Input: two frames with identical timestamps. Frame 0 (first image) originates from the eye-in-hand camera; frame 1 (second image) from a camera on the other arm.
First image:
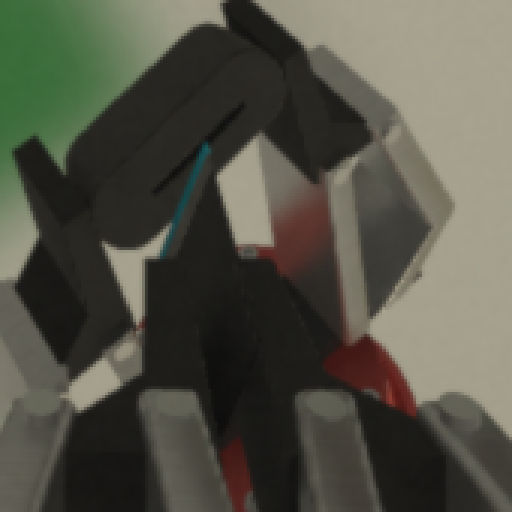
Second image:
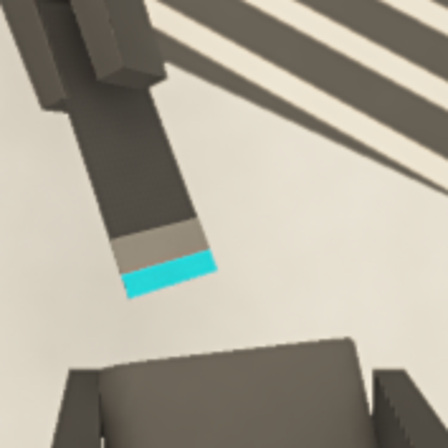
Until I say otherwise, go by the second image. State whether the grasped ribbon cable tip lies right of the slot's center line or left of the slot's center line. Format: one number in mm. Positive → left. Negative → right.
9

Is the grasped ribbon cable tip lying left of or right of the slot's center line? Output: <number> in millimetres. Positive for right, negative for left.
-9

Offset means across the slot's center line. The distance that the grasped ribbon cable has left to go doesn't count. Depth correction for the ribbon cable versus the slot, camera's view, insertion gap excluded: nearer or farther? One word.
farther

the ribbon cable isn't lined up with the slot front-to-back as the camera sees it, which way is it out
forward, toward the camera

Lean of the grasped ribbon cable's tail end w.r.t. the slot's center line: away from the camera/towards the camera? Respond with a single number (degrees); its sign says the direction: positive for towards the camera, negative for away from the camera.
3

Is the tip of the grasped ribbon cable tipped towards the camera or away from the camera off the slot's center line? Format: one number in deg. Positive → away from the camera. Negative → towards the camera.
3

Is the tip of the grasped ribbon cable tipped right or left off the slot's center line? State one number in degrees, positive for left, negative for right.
-13

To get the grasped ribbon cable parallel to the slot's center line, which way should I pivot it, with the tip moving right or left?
Left

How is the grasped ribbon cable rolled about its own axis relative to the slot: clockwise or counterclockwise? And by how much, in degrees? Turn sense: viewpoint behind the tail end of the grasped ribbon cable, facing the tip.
28 degrees counterclockwise

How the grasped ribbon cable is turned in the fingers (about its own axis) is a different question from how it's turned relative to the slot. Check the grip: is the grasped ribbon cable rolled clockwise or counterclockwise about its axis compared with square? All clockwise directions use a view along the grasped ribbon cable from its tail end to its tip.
Clockwise
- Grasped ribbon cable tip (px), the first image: (181, 202)
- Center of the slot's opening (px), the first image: (199, 148)
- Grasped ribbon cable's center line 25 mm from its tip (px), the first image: (198, 282)
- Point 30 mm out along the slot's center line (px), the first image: (253, 202)
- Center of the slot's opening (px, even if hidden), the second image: (235, 351)
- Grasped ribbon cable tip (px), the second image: (175, 284)
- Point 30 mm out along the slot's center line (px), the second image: (206, 175)
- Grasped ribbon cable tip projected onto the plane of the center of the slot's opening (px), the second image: (185, 357)
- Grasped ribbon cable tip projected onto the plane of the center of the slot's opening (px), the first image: (163, 181)

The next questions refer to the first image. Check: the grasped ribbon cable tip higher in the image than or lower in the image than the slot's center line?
Lower

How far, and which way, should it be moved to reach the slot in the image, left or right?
7 mm right

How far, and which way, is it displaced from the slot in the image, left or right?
7 mm left
